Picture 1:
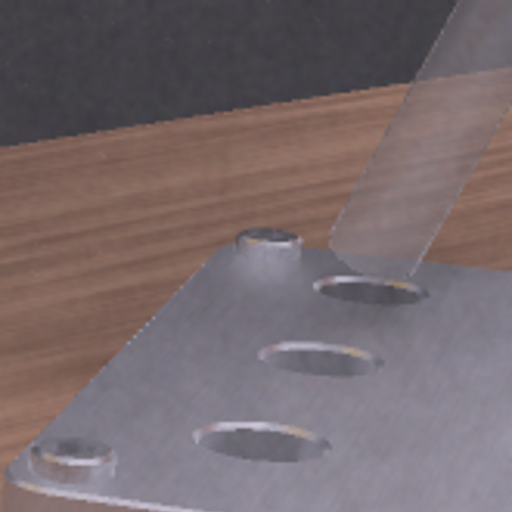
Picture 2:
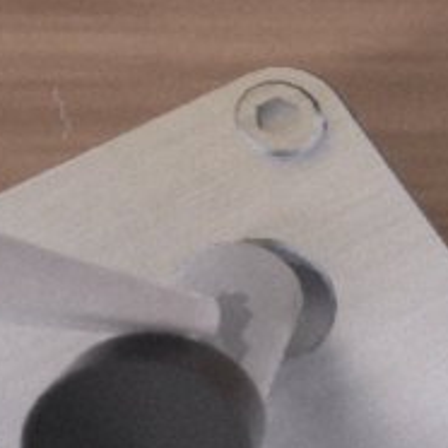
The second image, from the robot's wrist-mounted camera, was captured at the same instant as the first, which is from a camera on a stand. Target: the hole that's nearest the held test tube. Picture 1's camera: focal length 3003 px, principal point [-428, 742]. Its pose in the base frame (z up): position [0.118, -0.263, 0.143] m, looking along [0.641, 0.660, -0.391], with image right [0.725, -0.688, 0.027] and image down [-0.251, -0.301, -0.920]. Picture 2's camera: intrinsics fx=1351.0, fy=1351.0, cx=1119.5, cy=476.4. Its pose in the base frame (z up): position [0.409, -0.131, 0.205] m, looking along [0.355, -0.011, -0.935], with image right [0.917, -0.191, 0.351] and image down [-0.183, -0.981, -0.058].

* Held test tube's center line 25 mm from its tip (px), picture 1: [490, 43]

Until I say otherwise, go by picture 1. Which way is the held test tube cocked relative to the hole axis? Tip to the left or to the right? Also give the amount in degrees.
Left, 20°
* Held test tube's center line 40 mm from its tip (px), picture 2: [151, 435]
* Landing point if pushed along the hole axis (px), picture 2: [250, 300]
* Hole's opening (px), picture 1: [371, 290]

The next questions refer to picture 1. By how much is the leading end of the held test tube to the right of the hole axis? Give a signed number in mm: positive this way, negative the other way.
-0.7

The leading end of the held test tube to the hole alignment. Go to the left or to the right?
Right
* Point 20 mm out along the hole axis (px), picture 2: [197, 255]
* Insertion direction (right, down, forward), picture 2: [-0.35, 0.06, 0.93]
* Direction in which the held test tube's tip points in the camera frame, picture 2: [-0.41, -0.33, 0.85]
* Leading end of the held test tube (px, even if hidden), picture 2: [241, 293]
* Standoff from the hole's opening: 3.3 mm

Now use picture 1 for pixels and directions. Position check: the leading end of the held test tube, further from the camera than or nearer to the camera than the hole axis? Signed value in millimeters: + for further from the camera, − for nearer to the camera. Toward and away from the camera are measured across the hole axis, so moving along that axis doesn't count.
-0.5

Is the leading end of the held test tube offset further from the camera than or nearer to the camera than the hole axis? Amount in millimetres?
Nearer, 0.5 mm
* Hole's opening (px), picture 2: [262, 302]
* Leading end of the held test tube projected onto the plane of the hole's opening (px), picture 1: [364, 290]

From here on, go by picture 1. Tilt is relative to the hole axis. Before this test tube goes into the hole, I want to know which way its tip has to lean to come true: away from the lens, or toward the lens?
Toward the lens

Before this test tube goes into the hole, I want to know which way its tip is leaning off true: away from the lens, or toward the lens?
Away from the lens
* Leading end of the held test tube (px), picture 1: [368, 258]
